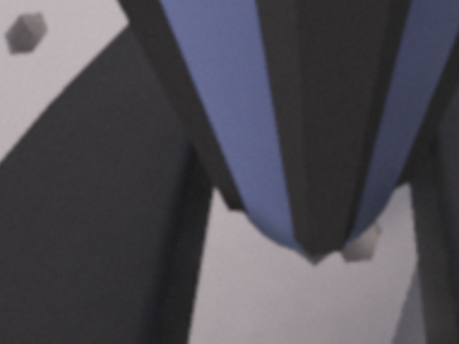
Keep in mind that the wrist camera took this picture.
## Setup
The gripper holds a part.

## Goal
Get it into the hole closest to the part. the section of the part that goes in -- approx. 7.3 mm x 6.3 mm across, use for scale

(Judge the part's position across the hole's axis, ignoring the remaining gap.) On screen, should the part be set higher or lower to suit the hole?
higher

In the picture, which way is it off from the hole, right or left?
left

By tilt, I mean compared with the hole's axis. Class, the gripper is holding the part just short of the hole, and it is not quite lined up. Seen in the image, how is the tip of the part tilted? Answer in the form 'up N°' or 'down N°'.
up 5°

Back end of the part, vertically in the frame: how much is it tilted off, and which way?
5°, down

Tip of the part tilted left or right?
Left
